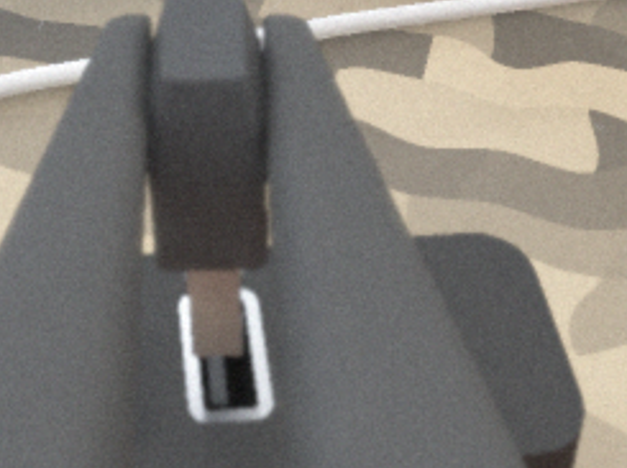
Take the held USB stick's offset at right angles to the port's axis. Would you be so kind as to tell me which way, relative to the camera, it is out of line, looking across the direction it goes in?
Toward the camera
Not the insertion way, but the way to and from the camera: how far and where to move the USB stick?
0.6 mm farther from the camera
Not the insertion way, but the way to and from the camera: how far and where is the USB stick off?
0.6 mm too close to the camera
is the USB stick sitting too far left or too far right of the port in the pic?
too far left
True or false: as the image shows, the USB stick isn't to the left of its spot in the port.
False
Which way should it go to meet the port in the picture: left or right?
Right
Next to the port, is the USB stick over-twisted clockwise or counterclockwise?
clockwise
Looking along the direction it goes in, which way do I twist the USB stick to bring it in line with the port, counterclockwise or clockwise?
Twist it 5° counterclockwise.
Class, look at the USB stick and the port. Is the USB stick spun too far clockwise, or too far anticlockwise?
clockwise
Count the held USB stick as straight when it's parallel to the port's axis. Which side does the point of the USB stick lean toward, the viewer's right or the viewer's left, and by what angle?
The viewer's right, 2°
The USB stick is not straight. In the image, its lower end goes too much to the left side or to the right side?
right
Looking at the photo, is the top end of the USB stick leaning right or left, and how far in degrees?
Left, 2°
